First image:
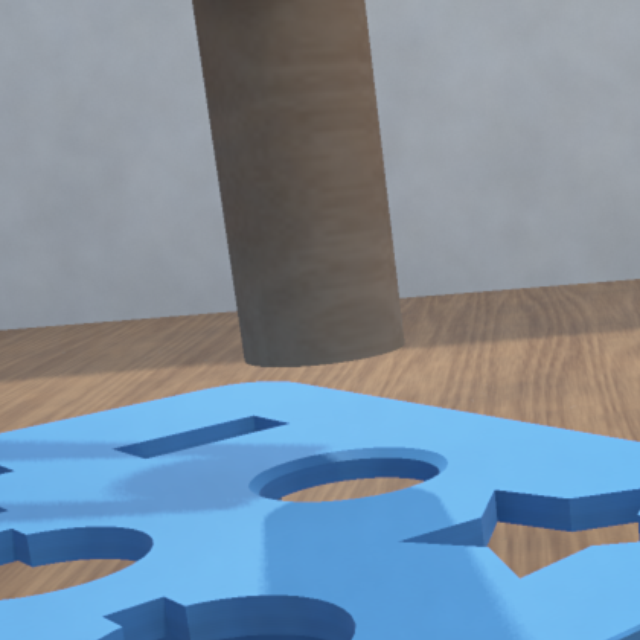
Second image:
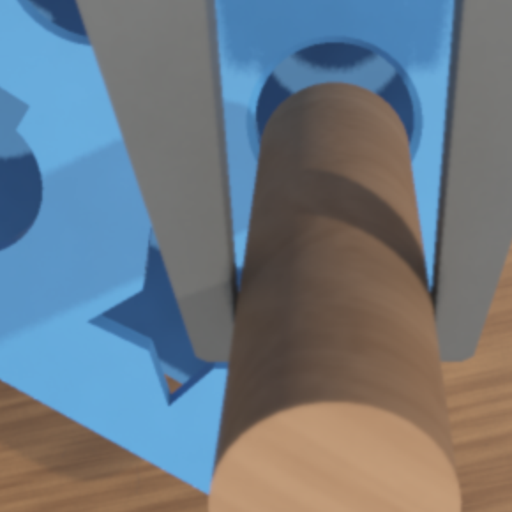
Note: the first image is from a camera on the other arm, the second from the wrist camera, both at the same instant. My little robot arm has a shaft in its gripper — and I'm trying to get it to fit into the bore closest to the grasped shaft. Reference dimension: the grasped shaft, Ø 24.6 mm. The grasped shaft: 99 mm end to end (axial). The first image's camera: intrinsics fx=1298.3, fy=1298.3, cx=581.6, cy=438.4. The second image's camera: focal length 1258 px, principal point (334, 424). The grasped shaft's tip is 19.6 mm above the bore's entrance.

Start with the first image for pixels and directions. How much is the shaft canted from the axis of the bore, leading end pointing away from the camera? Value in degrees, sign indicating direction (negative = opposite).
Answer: 0
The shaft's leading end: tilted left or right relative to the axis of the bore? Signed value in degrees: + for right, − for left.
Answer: 0
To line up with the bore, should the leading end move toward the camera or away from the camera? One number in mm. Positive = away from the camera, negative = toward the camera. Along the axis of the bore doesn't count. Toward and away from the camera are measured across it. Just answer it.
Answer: -0.5
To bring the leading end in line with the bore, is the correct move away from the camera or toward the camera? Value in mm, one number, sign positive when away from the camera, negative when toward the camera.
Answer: -0.5
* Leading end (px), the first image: (325, 351)
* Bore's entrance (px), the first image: (349, 472)
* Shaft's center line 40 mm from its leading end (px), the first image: (290, 85)
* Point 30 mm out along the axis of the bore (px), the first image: (326, 284)
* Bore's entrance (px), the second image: (334, 124)
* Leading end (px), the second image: (334, 156)
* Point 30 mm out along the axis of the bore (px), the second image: (334, 188)
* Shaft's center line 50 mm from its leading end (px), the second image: (334, 290)
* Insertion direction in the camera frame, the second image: [0.00, -0.54, 0.84]
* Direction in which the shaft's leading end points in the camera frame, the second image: [0.00, -0.53, 0.85]
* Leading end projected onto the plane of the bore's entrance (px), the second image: (334, 116)
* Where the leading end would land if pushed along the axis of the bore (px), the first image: (340, 472)
